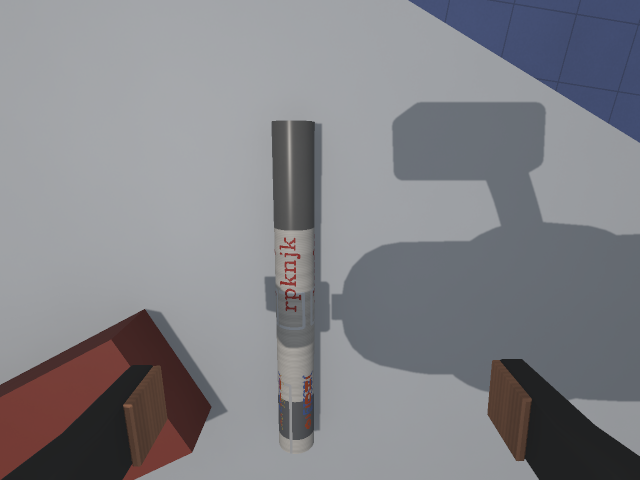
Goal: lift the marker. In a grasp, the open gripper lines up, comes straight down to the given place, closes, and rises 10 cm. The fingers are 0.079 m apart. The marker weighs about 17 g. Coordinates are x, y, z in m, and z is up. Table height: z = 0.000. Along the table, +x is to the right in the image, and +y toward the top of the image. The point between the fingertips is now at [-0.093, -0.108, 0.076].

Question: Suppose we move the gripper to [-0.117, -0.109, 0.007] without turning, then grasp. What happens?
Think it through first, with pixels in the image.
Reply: Open fingertips: [174, 292] and [362, 289]
Their height above the table: 0.007 m
Way in: clear.
The fingers overlap it by 0.009 m from their tips.
Width at the pads: 0.016 m
Once gripped, the pads press on it head-on.
Weight: about 17 g
Center of mass: [295, 296], 0.002 m horizontally from the middle of where it's gripped
The pads can hold that.
Answer: It's held firmly, and lifts cleanly.

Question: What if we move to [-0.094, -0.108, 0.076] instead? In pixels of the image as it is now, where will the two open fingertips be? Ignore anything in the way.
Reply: [163, 392] and [487, 387]

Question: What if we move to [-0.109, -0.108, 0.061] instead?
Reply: [129, 359] and [410, 355]

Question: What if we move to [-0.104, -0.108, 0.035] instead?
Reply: [181, 319] and [408, 315]

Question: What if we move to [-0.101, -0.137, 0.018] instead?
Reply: [208, 368] and [401, 365]
